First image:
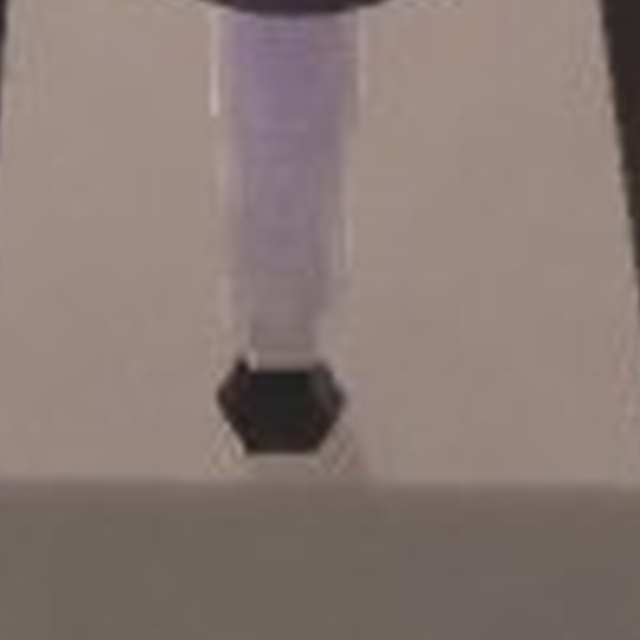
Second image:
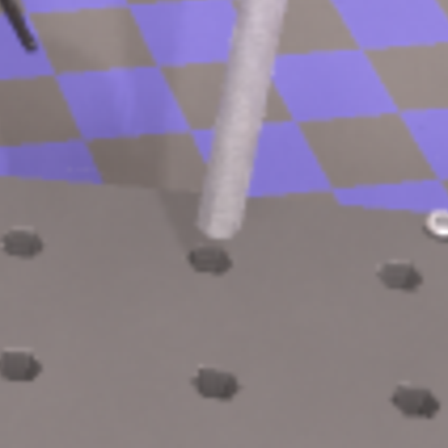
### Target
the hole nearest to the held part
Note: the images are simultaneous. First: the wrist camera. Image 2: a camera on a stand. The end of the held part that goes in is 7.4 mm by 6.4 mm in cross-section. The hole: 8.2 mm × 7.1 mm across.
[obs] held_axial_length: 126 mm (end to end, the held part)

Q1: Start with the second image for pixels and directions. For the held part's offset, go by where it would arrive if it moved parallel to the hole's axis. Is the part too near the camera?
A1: Yes
